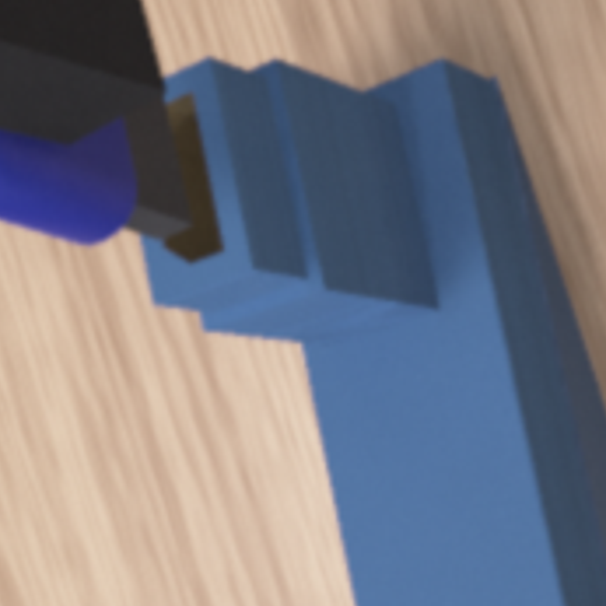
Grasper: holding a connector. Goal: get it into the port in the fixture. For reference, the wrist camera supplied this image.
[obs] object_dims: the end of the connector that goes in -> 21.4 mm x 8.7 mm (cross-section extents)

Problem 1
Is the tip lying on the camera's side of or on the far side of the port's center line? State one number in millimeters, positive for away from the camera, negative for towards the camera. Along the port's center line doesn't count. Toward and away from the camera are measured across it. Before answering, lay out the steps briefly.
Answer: Tip at (148, 160), port at (180, 182)
Gap along the axis ≈ 9.1 mm
Pushed straight in, it lands at (190, 171)
Its miss has a component of 6.5 px towards the camera
Scale that way ≈ 6.19 px/mm
Offset = 6.5 / 6.19 = 1.1 mm
=> -1.1
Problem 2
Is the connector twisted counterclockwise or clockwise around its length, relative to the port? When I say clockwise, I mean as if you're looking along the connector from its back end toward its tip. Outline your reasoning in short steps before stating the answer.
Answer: Across its tip, its midline runs from (132, 83) to (165, 238)
Matched to the port, that would run from (136, 81) to (160, 240)
So it's rolled about 4° counterclockwise
=> Counterclockwise
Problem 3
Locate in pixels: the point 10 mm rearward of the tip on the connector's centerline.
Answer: (100, 141)
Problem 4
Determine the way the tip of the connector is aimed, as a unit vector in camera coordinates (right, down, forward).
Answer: [0.57, 0.08, 0.82]
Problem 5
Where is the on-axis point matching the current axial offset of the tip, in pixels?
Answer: (139, 172)
